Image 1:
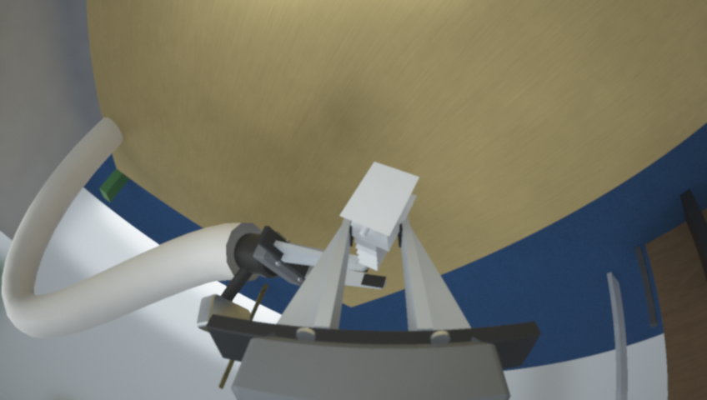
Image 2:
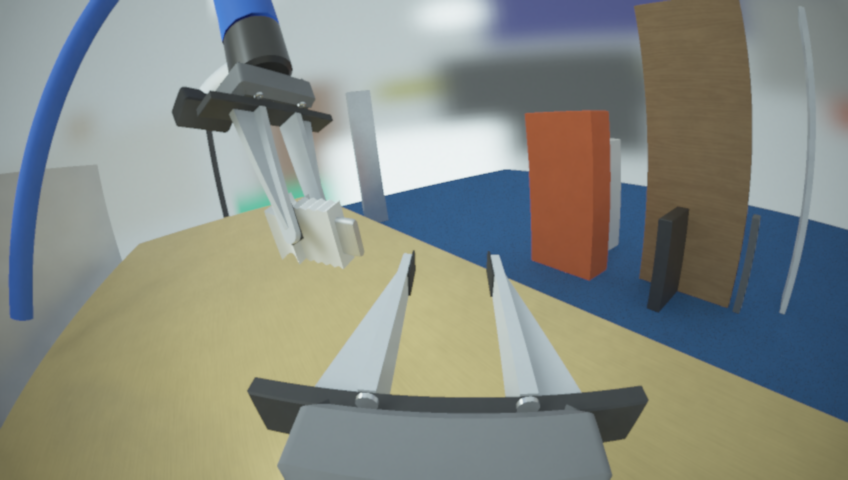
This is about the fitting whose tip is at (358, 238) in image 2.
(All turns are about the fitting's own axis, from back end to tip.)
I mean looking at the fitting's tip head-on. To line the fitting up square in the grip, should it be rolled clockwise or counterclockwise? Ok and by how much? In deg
clockwise, 25°
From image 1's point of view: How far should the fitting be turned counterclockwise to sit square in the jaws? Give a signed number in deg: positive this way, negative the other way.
+25
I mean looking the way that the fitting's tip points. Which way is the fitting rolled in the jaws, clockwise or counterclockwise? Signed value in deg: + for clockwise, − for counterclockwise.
+25
